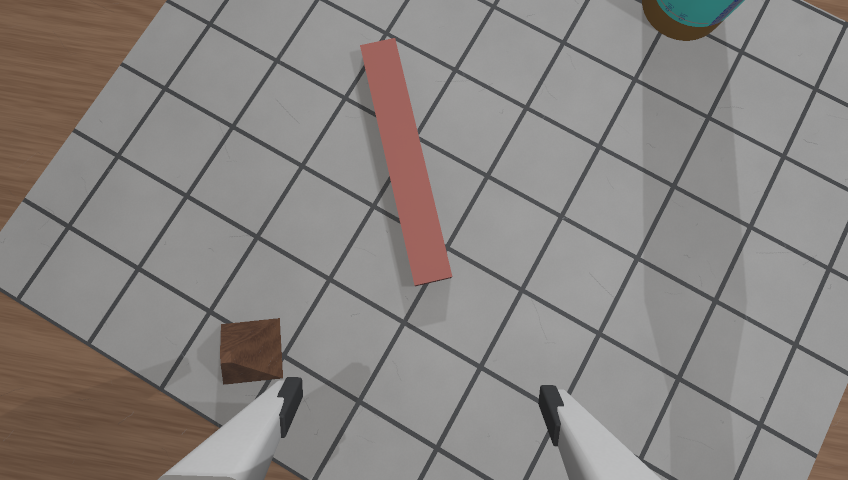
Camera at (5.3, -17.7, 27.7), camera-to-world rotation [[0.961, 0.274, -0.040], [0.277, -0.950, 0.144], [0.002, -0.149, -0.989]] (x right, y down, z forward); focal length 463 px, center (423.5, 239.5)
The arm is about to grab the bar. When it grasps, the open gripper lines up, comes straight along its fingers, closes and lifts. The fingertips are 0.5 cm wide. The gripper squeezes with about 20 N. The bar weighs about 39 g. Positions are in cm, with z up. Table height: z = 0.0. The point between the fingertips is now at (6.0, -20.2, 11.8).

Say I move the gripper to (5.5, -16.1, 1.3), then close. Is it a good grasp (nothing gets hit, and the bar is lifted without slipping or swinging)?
No

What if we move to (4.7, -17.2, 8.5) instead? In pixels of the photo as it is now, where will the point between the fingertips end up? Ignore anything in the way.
(410, 295)

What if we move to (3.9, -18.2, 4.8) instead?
(391, 312)

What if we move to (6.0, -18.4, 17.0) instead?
(441, 350)

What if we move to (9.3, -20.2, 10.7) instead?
(511, 412)
